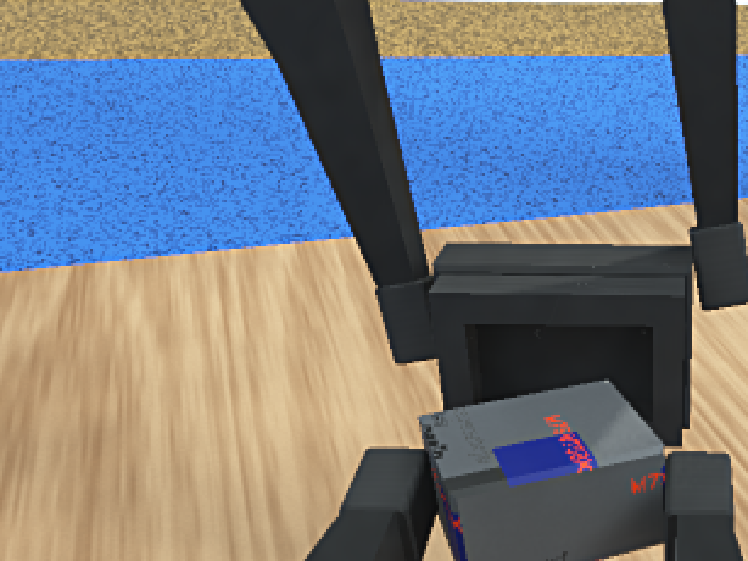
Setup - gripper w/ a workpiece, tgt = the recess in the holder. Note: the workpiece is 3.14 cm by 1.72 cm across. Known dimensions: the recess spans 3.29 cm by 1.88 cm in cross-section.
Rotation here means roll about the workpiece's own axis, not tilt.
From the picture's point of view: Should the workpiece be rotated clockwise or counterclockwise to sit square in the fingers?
clockwise

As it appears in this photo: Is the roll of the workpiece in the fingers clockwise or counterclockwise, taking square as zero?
counterclockwise
